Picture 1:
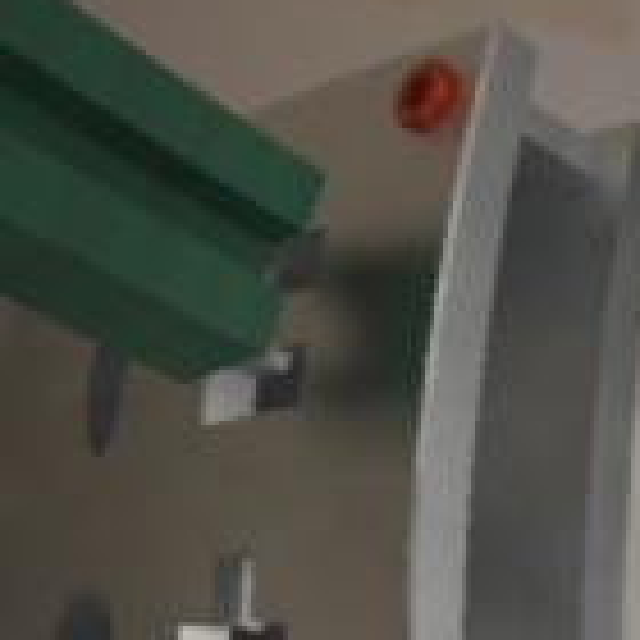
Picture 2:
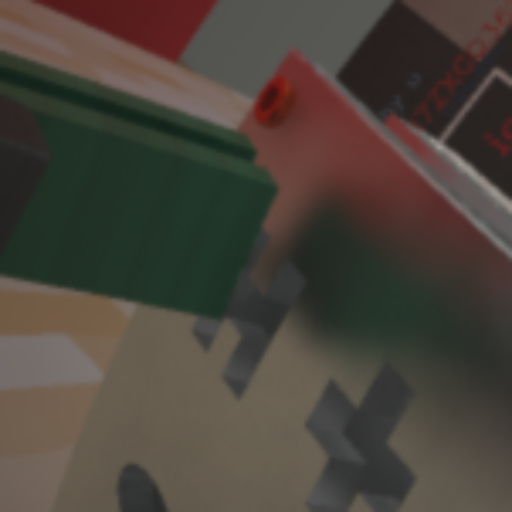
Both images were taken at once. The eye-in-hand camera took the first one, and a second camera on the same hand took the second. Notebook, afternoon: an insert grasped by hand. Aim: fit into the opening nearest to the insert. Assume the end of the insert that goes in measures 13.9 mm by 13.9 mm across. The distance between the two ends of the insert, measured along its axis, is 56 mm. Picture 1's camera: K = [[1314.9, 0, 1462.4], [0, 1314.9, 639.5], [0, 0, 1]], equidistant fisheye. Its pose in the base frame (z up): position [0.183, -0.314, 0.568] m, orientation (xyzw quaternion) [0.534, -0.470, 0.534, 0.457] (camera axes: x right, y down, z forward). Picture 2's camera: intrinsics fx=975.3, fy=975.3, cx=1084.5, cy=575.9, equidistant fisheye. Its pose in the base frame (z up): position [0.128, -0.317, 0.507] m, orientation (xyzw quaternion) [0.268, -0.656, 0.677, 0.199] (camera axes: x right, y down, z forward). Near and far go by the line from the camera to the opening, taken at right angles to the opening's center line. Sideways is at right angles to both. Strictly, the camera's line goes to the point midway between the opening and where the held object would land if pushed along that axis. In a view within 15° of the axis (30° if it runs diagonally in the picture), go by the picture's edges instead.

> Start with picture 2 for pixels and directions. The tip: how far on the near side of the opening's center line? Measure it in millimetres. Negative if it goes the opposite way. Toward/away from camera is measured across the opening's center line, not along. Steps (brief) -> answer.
Picture 2: tip at (235, 224), opening at (244, 306)
Picture 1: tip at (255, 283), opening at (260, 326)
Let g be the gap along the axis, d the offset away from picture 2's camera, and s the offset downward in picture 2
s ≈ -7.1 mm
In picture 2 it looks 4.0 mm out along the axis: 0.8 g + 0.6 d + 0.02 s = 4.0
In picture 1 it looks -2.8 mm across the axis (down is positive): -0.81 d + 0.59 s = -2.8
Solving: g = 6.5 mm, d = -1.7 mm
=> 1.7
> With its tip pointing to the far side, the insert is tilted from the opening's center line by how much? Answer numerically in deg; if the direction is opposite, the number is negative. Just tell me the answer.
-12
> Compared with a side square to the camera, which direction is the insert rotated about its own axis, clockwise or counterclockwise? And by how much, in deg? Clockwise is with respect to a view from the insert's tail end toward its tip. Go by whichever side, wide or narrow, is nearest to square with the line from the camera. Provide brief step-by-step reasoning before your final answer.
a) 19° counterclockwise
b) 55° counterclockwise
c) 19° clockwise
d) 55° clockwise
Across its tip, its midline runs from (209, 283) to (263, 164)
Square to the camera, that would run from (215, 290) to (256, 160)
So it's rolled about 19° clockwise
=> c
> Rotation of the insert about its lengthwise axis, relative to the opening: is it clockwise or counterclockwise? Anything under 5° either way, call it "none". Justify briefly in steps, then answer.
Across its tip, its midline runs from (209, 283) to (263, 164)
Matched to the opening, that would run from (210, 283) to (263, 164)
So it's rolled about 0°
=> none
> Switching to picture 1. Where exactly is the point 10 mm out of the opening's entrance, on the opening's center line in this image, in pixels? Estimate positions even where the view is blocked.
(169, 295)
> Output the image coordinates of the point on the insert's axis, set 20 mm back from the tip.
(48, 164)
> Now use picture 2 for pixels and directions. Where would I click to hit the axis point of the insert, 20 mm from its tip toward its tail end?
(63, 177)
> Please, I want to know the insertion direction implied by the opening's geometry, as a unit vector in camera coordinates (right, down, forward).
[0.02, 0.01, 1.00]
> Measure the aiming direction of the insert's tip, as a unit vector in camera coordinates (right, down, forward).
[0.24, 0.00, 0.97]
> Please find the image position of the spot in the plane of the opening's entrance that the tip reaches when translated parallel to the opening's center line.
(277, 242)
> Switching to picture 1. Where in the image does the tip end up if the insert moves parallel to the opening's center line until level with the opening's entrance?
(314, 305)
